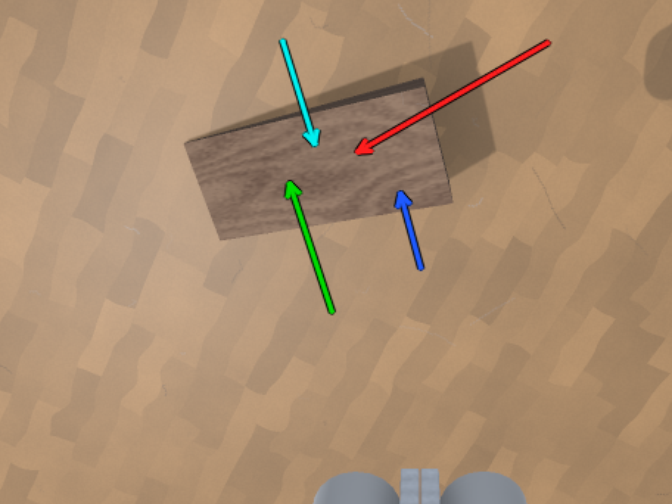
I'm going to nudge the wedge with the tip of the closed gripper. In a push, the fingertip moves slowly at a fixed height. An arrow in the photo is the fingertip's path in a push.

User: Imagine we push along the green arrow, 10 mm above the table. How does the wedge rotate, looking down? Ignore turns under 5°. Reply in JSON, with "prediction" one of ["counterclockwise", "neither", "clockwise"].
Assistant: {"prediction": "clockwise"}
